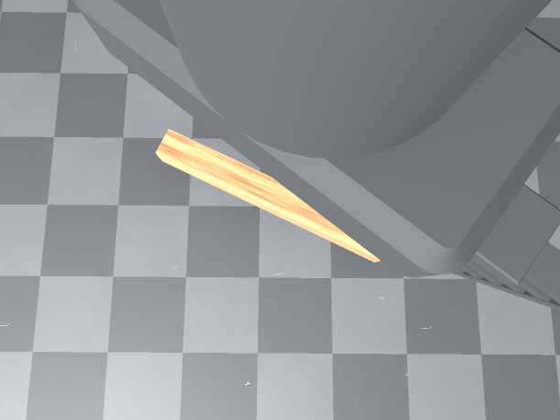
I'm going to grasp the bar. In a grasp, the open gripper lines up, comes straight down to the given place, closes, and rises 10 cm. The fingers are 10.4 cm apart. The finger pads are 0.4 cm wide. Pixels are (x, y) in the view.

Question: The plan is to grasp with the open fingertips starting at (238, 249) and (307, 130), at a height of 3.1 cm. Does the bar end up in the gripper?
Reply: No.
